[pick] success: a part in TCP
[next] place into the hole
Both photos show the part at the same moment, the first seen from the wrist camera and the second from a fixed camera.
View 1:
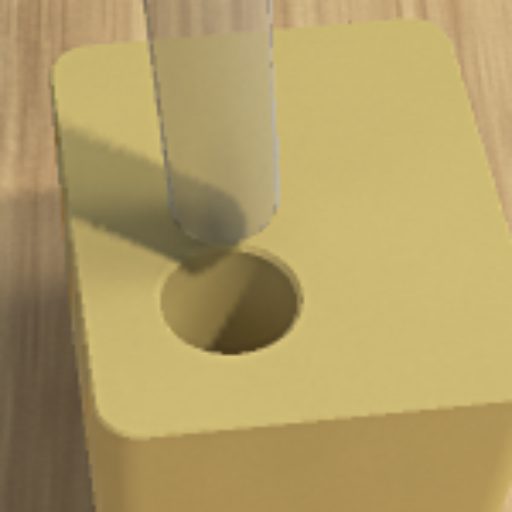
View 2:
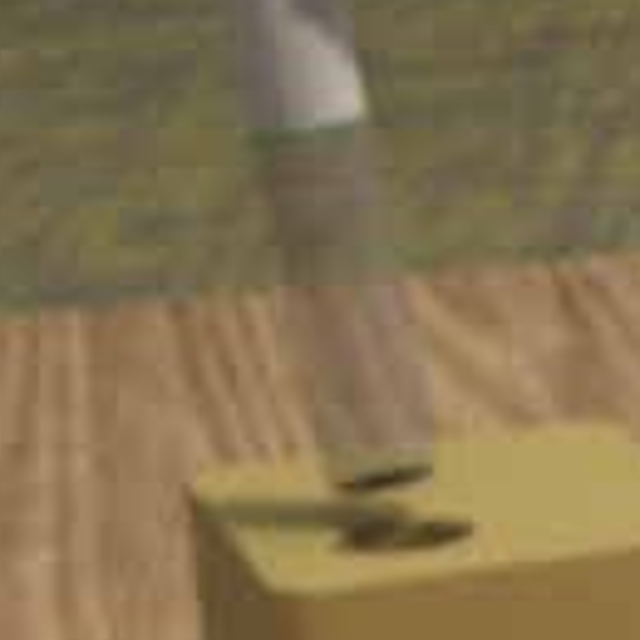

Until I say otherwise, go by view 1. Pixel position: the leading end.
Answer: (225, 208)

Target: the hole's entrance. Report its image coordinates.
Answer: (228, 297)

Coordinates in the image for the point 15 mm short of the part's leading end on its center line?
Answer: (212, 62)

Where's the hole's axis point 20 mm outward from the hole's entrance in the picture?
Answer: (238, 112)

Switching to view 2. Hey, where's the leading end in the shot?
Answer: (385, 480)

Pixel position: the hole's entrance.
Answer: (398, 535)

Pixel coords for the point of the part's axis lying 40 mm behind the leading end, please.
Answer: (291, 47)

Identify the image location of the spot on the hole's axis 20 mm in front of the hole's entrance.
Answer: (376, 316)

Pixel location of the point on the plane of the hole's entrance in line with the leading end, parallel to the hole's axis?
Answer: (389, 516)

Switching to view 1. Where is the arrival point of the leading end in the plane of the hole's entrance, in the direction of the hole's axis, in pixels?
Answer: (224, 236)

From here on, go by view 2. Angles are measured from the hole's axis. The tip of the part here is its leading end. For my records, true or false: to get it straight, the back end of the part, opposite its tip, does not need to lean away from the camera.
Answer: True

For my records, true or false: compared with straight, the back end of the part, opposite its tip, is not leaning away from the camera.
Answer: False

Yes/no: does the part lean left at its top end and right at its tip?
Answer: yes

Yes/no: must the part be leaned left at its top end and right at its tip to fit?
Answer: no

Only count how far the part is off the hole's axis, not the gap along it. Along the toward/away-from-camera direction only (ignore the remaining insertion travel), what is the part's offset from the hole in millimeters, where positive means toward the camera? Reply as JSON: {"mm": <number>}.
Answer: {"mm": -7.7}

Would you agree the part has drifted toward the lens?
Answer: No

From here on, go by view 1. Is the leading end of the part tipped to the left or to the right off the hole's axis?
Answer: Right

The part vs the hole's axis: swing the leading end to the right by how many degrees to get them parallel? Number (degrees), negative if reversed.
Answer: -6
